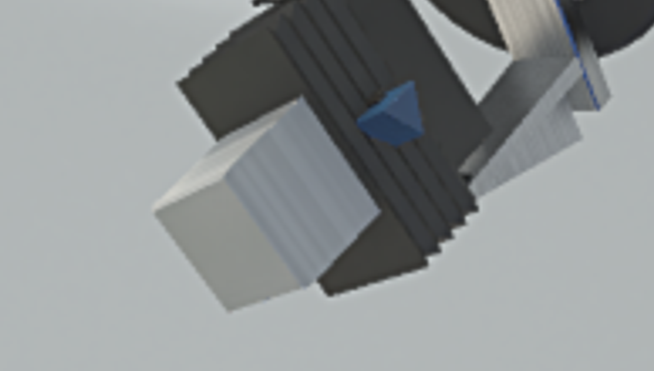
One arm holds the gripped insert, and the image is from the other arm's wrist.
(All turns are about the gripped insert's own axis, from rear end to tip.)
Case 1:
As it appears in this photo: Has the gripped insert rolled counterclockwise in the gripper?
yes

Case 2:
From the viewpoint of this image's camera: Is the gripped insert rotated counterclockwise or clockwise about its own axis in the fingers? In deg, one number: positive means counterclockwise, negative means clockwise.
16

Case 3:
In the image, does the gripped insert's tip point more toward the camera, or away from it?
toward

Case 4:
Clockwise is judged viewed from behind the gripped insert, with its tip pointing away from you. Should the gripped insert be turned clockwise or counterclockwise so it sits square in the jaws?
counterclockwise
